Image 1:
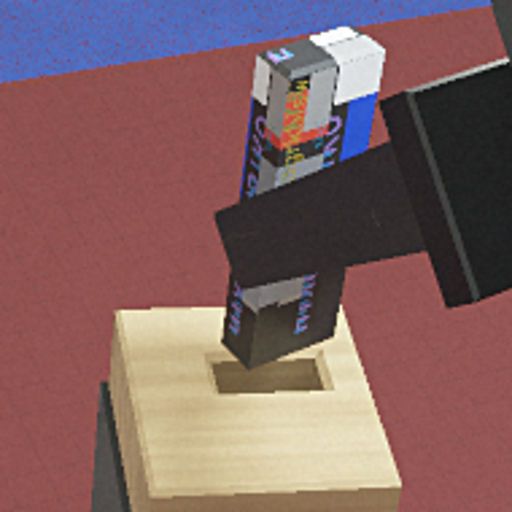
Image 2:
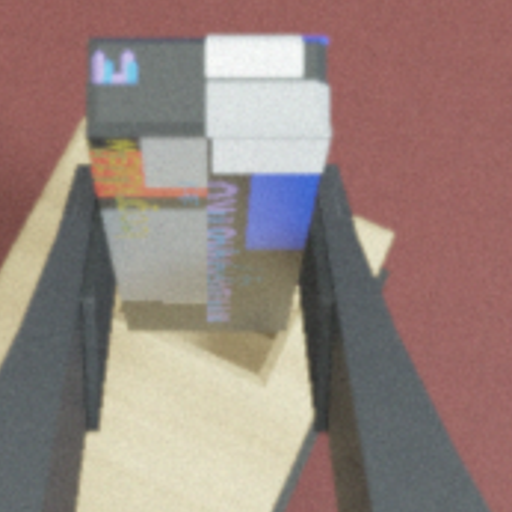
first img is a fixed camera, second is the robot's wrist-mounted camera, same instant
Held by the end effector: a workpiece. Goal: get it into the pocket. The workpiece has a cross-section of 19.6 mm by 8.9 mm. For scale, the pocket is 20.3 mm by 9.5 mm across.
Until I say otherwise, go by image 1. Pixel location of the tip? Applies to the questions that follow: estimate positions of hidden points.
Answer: [277, 343]
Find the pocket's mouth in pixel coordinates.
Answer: [268, 370]
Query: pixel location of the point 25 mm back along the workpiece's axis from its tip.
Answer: [293, 236]
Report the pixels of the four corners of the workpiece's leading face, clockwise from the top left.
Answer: [227, 347], [304, 318], [326, 339], [249, 369]
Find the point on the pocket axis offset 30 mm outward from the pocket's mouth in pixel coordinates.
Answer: [287, 244]
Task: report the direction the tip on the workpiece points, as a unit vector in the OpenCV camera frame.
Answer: [-0.04, 0.76, 0.65]
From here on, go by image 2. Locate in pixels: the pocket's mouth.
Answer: [203, 308]
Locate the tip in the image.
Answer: [207, 299]
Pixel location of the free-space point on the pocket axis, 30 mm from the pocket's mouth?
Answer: [202, 234]
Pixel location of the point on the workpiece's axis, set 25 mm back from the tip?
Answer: [207, 235]
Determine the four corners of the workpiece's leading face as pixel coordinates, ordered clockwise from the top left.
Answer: [136, 272], [277, 272], [278, 326], [135, 326]
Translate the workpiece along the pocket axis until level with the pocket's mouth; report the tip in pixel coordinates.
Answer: [207, 314]
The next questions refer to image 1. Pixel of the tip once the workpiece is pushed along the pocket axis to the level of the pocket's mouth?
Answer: [272, 372]
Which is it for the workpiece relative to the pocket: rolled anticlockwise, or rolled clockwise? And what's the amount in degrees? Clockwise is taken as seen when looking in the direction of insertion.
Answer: 25° anticlockwise
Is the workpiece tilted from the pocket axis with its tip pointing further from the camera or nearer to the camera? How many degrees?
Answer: 0°
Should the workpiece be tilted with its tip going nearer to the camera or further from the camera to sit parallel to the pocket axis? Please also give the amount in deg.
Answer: 0°
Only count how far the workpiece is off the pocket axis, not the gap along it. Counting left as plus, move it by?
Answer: 0.9 mm
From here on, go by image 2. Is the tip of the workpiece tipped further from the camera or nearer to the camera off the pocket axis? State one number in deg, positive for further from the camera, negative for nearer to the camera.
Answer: 0
